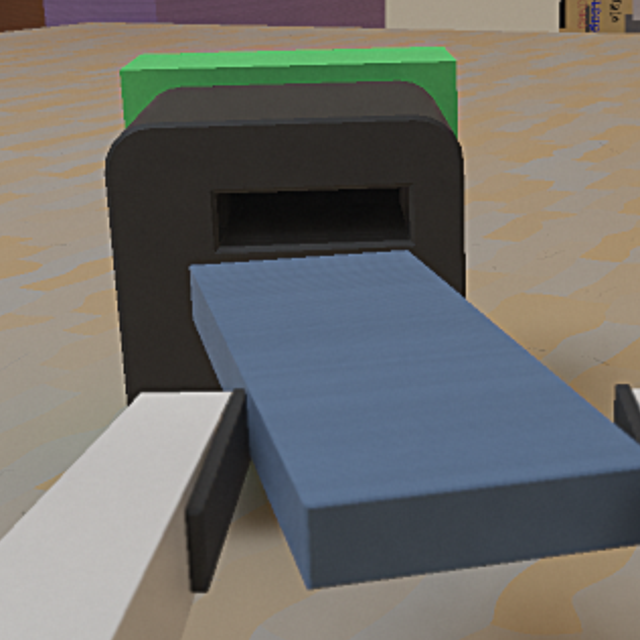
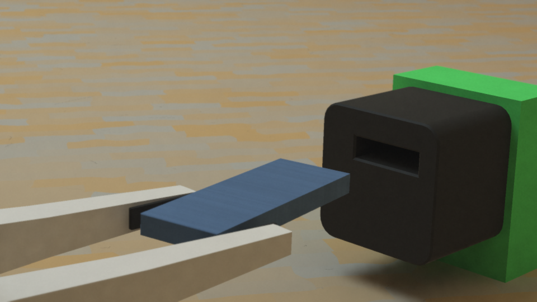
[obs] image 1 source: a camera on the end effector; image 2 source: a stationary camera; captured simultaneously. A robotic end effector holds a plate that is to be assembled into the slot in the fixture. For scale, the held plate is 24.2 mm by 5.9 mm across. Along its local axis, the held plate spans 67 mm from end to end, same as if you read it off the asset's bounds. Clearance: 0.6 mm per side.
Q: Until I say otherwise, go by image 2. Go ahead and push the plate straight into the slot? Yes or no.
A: No. Tilt the plate's tail end 4° up in the image and 11° away from the camera, pivoting on its tip. Shift the plate 1 mm toward the camera. Then slide it straight in.
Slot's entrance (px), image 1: (314, 218)
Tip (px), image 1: (301, 283)
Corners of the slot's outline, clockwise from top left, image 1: (215, 194), (409, 188), (410, 241), (219, 248)
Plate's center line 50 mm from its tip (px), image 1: (419, 436)
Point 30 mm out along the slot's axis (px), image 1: (312, 274)
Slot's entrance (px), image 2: (385, 155)
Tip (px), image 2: (314, 175)
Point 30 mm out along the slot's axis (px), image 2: (322, 173)
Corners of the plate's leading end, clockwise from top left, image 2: (280, 158), (350, 173), (349, 192), (279, 176)
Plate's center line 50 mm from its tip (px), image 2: (217, 217)
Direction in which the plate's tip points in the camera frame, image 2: [0.54, -0.21, 0.81]
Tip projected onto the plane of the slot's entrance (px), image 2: (382, 156)
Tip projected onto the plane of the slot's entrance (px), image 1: (305, 222)
